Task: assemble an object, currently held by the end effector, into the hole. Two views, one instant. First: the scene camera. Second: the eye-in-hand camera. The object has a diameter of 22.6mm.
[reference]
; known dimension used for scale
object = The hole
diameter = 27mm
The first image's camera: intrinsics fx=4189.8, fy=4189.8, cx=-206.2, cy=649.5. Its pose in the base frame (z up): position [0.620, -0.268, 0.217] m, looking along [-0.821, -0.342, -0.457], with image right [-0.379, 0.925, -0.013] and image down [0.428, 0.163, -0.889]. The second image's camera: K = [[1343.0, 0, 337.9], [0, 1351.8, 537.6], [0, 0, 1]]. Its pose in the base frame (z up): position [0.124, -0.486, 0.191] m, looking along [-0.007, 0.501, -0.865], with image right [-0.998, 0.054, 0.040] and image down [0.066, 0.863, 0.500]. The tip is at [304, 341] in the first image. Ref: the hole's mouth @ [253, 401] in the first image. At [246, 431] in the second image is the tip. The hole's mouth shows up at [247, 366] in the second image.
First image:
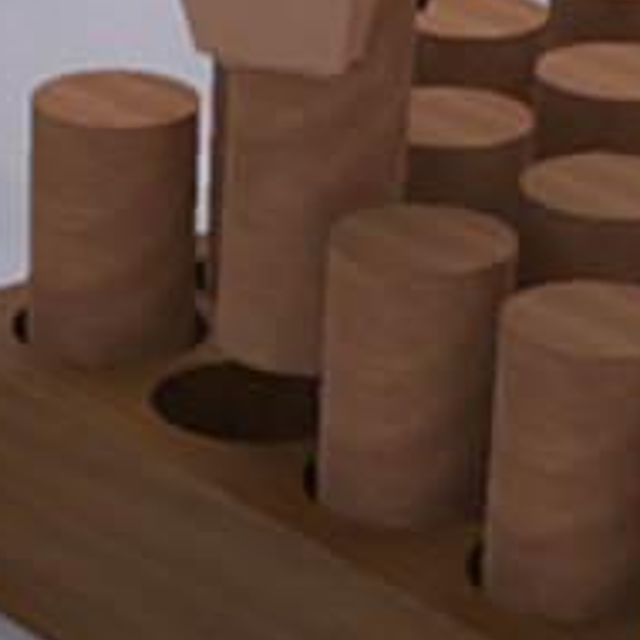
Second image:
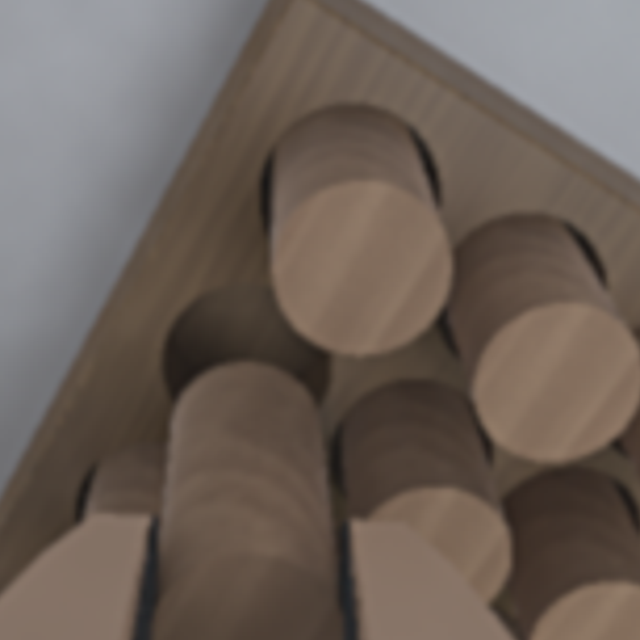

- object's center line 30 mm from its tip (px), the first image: [318, 119]
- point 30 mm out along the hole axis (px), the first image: [262, 185]
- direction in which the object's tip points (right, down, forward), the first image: [0.00, 0.90, 0.44]
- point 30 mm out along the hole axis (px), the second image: [243, 451]
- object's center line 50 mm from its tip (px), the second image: [248, 613]
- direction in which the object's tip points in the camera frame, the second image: [-0.06, -0.51, 0.86]
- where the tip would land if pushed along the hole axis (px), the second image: [247, 405]
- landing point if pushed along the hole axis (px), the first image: [301, 410]
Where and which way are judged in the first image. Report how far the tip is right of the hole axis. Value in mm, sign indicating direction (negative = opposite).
6.2
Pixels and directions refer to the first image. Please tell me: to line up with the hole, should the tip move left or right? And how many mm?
left, 6.2 mm
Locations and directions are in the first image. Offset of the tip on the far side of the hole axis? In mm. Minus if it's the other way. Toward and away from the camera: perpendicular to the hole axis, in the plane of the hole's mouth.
-2.3
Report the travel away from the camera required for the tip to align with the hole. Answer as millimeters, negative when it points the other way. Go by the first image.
2.3
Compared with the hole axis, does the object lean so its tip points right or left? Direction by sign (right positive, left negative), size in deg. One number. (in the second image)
-1.5
